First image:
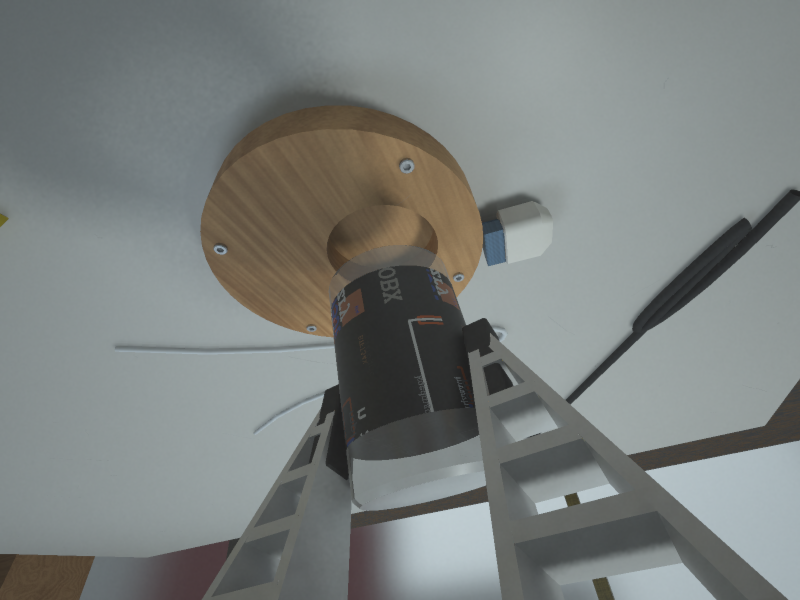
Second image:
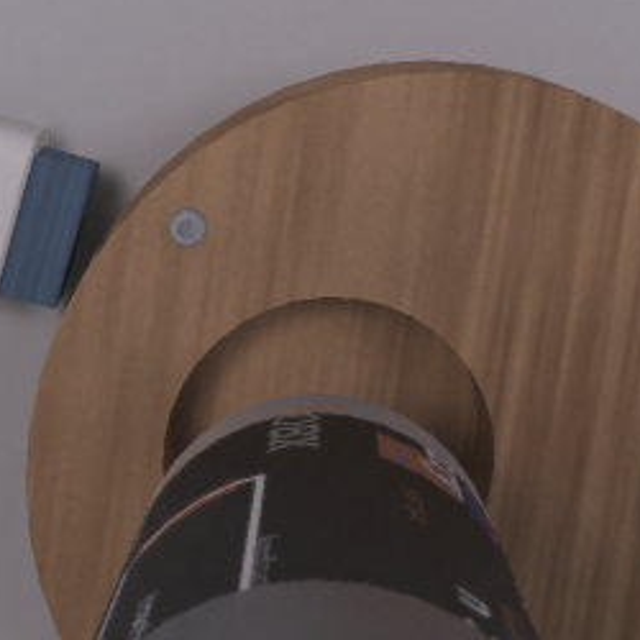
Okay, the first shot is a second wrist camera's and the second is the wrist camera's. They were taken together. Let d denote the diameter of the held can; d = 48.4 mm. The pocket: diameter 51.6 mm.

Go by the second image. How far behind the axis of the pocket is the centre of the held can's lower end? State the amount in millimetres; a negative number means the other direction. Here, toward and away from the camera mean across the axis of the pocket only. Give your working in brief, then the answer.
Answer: The second image: leading end at (316, 572), pocket at (330, 459)
The first image: leading end at (388, 283), pocket at (383, 251)
Let g be the gap along the axis, d the offset away from the second image's camera, and s the offset to the right in the second image
s ≈ -4.1 mm
In the second image it looks 13.7 mm out along the axis: 0.41 g + 0.91 d + 0.02 s = 13.7
In the first image it looks 13.1 mm out along the axis: 0.68 g - 0.58 d + 0.45 s = 13.1
Solving: g = 25.2 mm, d = 3.8 mm
=> +3.8

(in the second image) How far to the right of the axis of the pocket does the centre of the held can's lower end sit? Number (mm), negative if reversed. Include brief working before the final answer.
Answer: Leading end at (316, 572), pocket at (330, 459)
Gap along the axis ≈ 25.1 mm
Pushed straight in, it lands at (306, 486)
Its miss has a component of 26.5 px to the left
Scale that way ≈ 6.46 px/mm
Offset = 26.5 / 6.46 = 4.1 mm
=> -4.1

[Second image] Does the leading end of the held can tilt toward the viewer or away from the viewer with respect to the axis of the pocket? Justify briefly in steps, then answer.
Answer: If it were straight, the held can would be seen about 29° from end-on
It's seen about 22° from end-on
Its rear end leans 29 - 22 = 7° toward the viewer, so its leading end points away from the viewer
=> Away
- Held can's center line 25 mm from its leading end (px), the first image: (400, 335)
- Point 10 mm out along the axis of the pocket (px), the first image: (384, 266)
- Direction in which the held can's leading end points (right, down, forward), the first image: [-0.20, -0.80, 0.56]
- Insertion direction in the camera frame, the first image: [-0.09, -0.77, 0.63]
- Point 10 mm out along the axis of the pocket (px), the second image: (334, 489)
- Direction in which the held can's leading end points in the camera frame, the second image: [0.00, 0.04, 1.00]
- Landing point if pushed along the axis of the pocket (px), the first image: (384, 242)
